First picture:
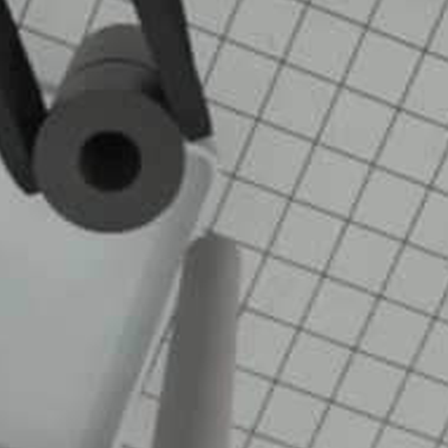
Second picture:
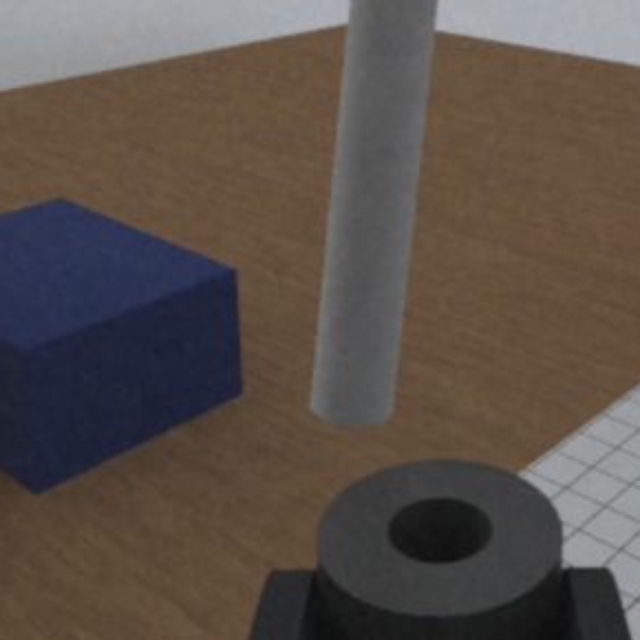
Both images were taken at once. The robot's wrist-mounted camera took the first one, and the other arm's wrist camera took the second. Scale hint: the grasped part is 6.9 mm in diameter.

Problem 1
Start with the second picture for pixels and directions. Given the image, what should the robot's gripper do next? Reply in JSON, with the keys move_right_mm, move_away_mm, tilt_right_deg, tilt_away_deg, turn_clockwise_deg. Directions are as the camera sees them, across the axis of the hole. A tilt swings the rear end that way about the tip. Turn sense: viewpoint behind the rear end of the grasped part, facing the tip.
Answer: {"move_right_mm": 6.8, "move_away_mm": -15.6, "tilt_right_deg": -7, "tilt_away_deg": -3, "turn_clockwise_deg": 0}
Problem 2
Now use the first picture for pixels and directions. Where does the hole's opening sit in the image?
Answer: (109, 161)
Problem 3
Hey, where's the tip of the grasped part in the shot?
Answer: (213, 260)
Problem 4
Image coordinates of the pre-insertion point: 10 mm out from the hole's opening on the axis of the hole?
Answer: (104, 187)
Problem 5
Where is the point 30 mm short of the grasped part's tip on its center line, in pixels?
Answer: (195, 404)
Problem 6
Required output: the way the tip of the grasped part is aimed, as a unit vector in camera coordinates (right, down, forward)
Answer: [0.06, -0.29, 0.95]
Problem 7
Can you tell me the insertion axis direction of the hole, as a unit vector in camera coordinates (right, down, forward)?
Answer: [-0.03, -0.20, 0.98]
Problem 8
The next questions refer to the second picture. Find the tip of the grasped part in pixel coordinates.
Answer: (351, 406)
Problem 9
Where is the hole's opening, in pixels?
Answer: (440, 529)
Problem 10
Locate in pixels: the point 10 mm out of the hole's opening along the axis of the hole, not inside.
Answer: (439, 404)
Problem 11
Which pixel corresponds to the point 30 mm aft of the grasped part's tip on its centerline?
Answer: (388, 60)
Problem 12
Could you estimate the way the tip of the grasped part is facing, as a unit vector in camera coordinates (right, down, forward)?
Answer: [-0.12, 0.98, 0.17]
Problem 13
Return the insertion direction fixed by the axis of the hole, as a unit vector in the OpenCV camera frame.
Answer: [-0.01, 0.97, 0.24]
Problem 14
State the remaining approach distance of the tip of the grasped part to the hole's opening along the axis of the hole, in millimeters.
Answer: 1.0 mm
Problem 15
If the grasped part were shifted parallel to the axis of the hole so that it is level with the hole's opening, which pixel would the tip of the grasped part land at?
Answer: (351, 417)
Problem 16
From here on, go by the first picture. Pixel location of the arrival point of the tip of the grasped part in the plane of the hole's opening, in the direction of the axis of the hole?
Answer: (212, 257)
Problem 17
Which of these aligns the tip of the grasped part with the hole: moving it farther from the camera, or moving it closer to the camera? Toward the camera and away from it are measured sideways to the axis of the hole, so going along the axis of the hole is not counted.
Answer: closer
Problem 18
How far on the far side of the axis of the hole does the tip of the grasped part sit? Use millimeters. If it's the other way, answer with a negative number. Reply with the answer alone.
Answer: 11.4
